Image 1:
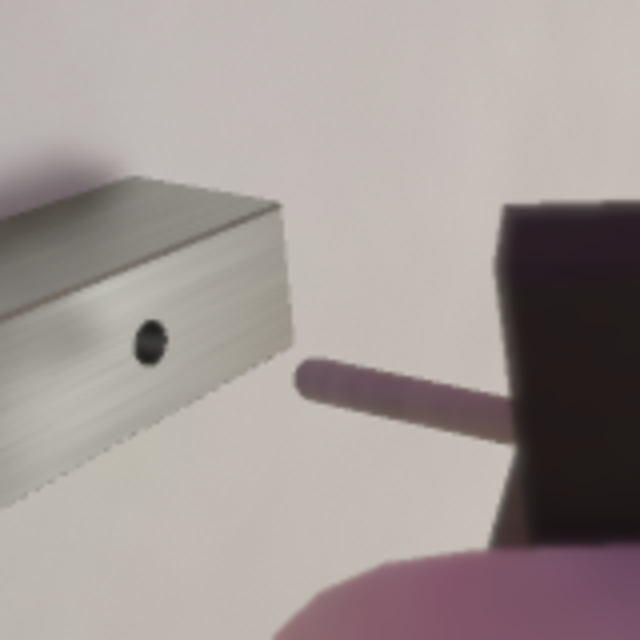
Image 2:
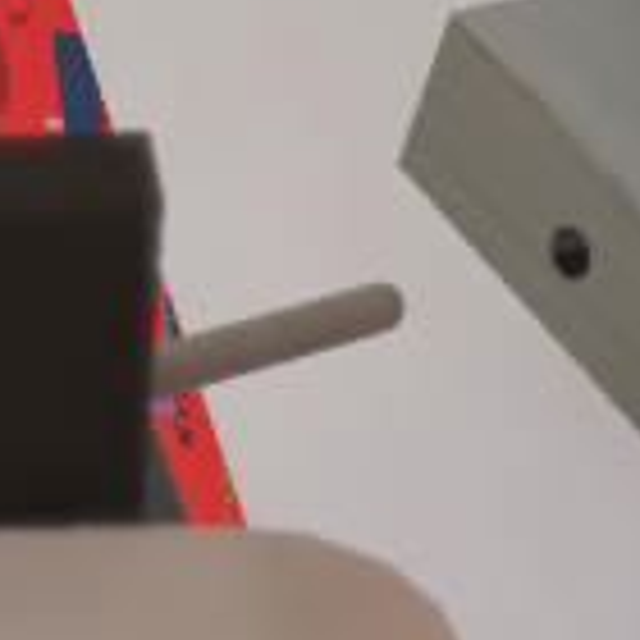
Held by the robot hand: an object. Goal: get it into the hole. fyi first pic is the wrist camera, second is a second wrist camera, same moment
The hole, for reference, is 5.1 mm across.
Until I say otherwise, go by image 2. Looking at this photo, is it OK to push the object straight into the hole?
Yes. It's lined up and straight, so slide it straight in.
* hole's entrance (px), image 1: (150, 343)
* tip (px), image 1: (298, 375)
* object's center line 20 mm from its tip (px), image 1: (470, 412)
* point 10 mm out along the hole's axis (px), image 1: (228, 360)
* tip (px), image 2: (399, 301)
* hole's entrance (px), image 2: (570, 253)
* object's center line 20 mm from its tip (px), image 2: (202, 359)
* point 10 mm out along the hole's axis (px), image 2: (480, 278)
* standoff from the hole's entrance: 18.6 mm
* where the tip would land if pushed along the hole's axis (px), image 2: (569, 253)
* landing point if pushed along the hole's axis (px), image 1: (151, 342)
